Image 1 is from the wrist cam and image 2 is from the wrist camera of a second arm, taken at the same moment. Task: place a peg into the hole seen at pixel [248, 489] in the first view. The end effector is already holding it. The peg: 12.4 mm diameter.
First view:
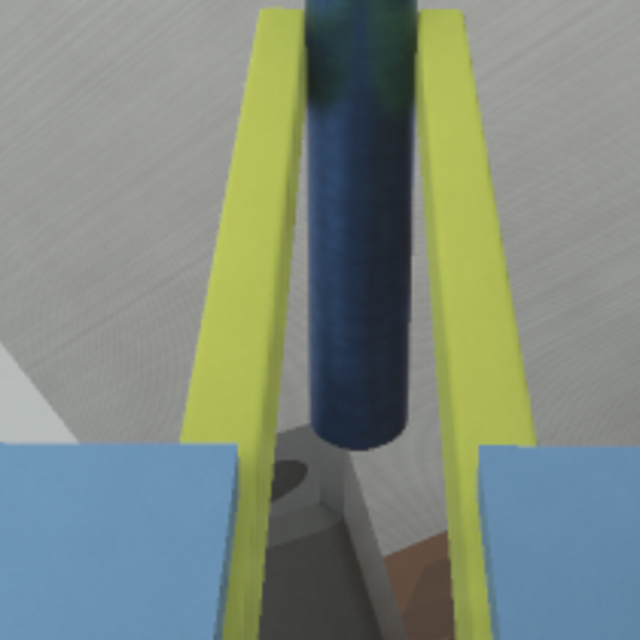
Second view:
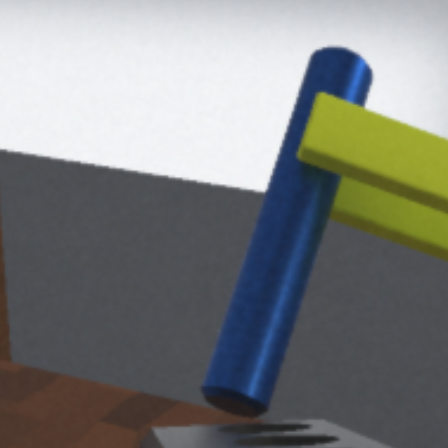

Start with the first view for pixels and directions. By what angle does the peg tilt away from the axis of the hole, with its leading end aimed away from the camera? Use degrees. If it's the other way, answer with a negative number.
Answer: 25
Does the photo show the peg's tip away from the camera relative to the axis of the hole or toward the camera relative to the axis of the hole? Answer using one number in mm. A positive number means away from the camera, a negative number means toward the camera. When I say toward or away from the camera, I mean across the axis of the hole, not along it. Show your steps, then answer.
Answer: The first view: leading end at (358, 423), hole at (248, 489)
The second view: leading end at (232, 406), hole at (265, 427)
Let g be the gap along the axis, d the offset away from the first view's camera, and s the offset to the right in the first view
s ≈ 15.2 mm
In the first view it looks 2.5 mm out along the axis: 0.95 g + 0.31 d - 0.01 s = 2.5
In the second view it looks -5.7 mm across the axis (right is positive): -0.96 d - 0.28 s = -5.7
Solving: g = 2.3 mm, d = 1.5 mm
=> 1.5
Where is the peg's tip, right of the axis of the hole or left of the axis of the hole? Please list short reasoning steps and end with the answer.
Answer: Leading end at (358, 423), hole at (248, 489)
Gap along the axis ≈ 2.4 mm
Pushed straight in, it lands at (364, 441)
Its miss has a component of 125.5 px right
Scale that way ≈ 8.26 px/mm
Offset = 125.5 / 8.26 = 15.2 mm
=> Right
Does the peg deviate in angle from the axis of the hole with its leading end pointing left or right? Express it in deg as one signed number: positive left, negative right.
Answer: 13
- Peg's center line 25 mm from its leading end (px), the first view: (359, 250)
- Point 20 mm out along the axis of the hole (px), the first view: (198, 331)
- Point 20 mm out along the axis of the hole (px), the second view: (260, 301)
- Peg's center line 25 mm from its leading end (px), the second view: (274, 276)
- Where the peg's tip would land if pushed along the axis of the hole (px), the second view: (232, 420)
